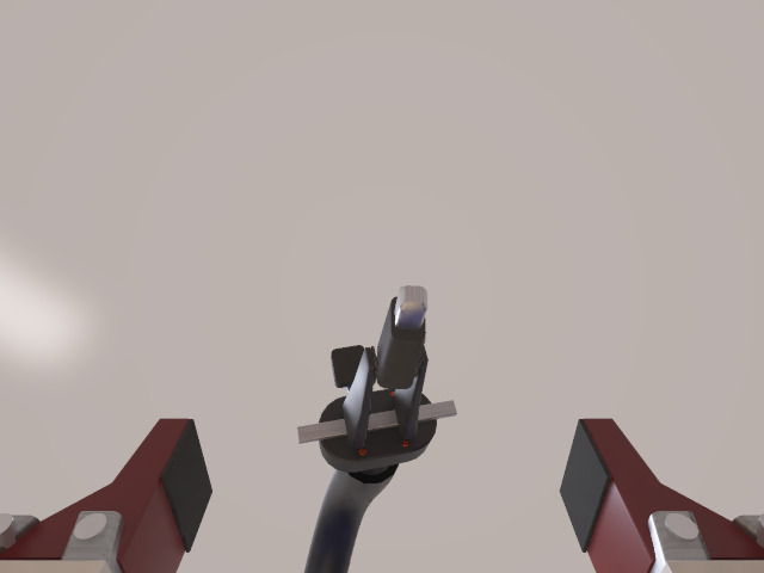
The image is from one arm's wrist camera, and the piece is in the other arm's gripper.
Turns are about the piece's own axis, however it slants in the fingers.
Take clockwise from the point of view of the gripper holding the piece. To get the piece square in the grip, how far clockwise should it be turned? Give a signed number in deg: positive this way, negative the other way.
+12
